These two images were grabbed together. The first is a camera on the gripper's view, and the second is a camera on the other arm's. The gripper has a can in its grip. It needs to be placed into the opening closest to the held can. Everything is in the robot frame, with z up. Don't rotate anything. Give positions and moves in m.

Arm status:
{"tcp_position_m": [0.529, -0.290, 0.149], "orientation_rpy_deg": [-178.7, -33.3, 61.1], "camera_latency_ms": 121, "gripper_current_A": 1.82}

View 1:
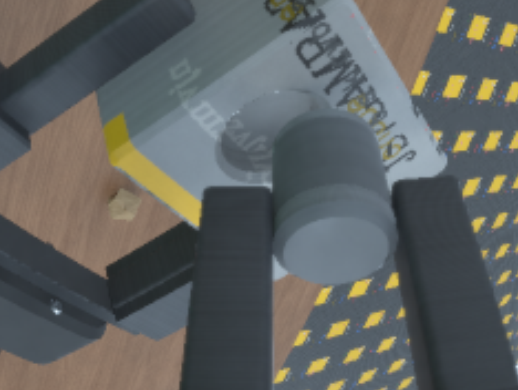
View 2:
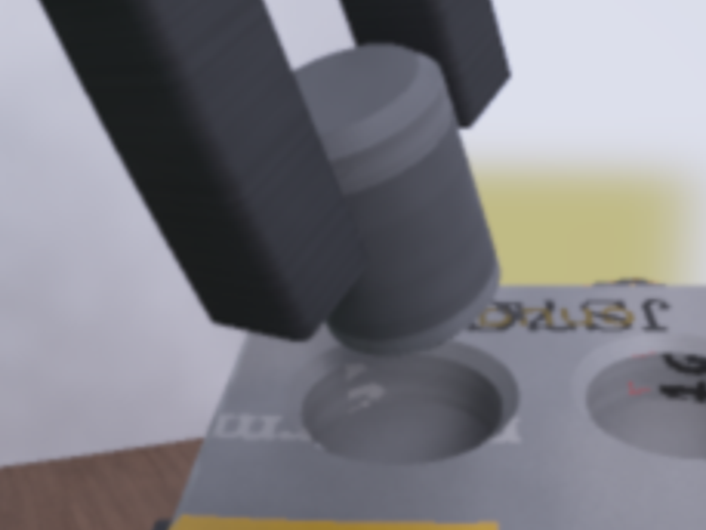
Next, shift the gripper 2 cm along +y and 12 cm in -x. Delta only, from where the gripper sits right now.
[-0.120, 0.020, 0.000]
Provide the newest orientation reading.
[-178.7, -33.3, 61.1]
